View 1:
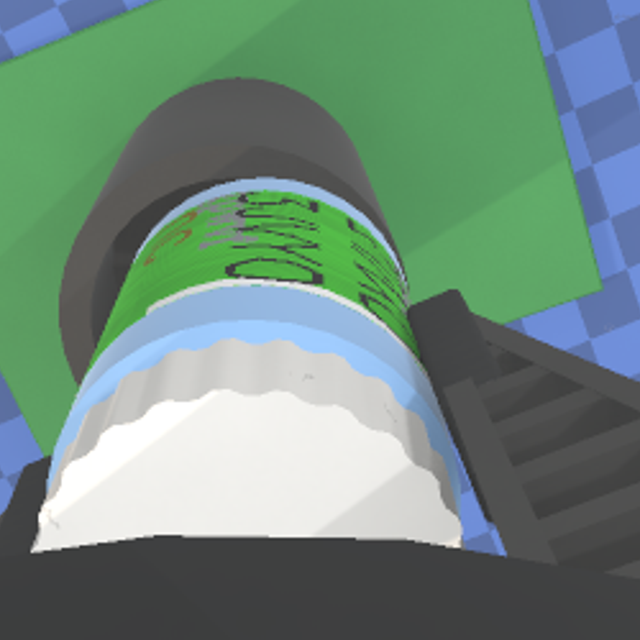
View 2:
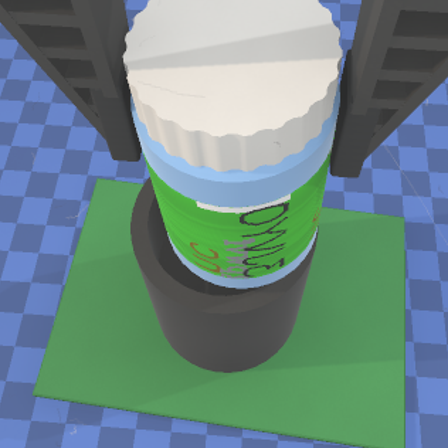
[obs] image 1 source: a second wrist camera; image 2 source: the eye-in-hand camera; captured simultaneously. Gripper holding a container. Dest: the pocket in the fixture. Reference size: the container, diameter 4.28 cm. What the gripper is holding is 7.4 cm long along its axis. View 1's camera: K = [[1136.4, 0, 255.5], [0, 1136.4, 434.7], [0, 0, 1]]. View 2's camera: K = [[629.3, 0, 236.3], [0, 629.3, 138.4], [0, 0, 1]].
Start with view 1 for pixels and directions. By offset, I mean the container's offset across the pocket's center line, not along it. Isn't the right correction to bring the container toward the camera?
No
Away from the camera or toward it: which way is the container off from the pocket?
toward
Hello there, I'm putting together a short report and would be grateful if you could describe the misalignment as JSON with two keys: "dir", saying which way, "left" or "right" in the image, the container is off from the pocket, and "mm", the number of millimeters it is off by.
{"dir": "right", "mm": 5}
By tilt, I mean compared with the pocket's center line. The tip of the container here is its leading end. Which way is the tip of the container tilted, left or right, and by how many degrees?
Right, 2 degrees
